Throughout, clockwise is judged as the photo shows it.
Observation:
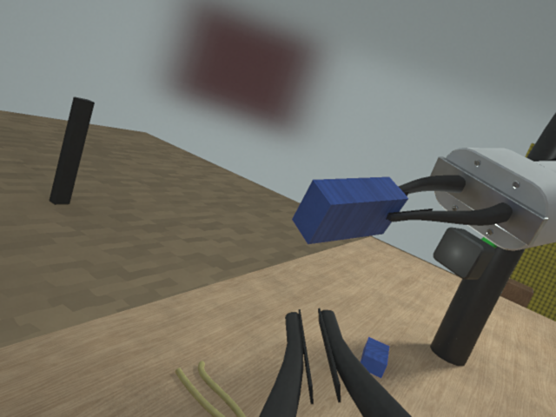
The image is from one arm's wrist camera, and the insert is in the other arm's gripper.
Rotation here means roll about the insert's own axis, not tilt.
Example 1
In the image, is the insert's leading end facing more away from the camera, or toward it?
toward
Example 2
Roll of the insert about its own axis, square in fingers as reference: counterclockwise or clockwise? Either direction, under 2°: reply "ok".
clockwise
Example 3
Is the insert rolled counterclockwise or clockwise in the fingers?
clockwise
